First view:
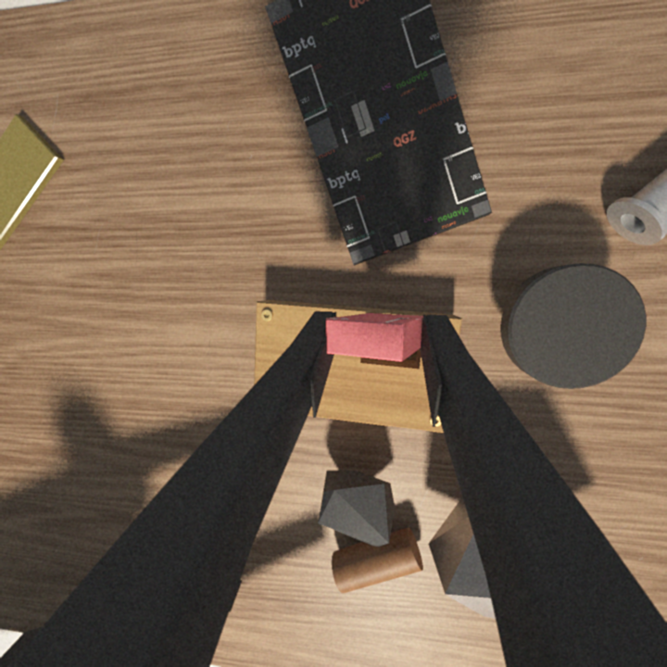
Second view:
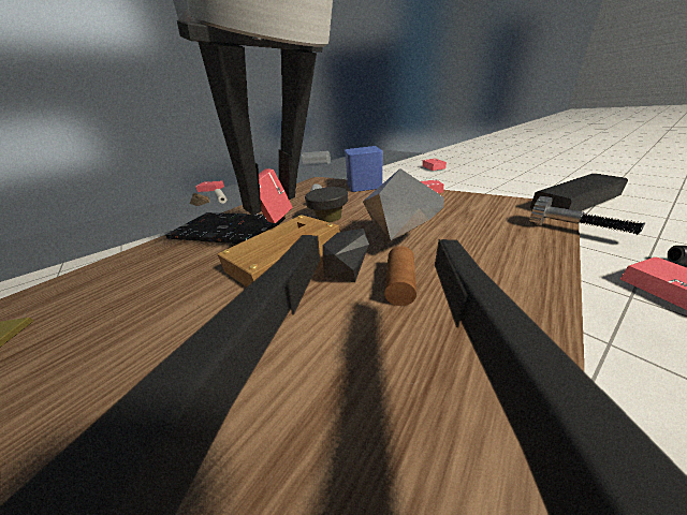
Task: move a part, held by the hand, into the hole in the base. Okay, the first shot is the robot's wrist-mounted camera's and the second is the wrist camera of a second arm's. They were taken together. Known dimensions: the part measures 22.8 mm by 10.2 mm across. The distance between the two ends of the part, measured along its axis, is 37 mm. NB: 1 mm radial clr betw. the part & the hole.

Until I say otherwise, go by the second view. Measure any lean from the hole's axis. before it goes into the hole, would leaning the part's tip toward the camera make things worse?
no
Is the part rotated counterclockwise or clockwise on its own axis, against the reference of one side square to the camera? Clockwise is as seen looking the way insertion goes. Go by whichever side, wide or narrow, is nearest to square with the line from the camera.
Counterclockwise
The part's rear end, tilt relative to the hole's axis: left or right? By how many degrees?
Left, 14 deg
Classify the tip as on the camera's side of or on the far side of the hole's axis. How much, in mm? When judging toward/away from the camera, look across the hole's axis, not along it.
Far side, 10.0 mm
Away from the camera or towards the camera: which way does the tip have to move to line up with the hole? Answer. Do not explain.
Towards
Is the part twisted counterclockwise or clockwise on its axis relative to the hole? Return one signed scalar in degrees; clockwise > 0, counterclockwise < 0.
-3
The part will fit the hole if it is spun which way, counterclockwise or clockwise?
clockwise
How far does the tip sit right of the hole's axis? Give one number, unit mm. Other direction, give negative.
-5.7
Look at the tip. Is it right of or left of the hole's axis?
Left
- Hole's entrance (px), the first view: (390, 352)
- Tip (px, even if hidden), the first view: (396, 327)
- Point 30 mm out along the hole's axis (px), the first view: (392, 369)
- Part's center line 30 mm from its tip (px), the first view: (370, 336)
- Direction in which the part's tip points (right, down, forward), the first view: [0.41, -0.12, 0.90]
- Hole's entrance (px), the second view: (290, 228)
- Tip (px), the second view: (280, 214)
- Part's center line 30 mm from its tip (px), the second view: (263, 184)
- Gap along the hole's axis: 10.4 mm
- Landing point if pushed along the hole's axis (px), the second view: (283, 225)
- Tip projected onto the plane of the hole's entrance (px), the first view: (395, 324)
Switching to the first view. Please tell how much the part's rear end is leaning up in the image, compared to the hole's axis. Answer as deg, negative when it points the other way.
1
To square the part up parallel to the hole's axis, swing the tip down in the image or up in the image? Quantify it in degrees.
Up, 1 deg
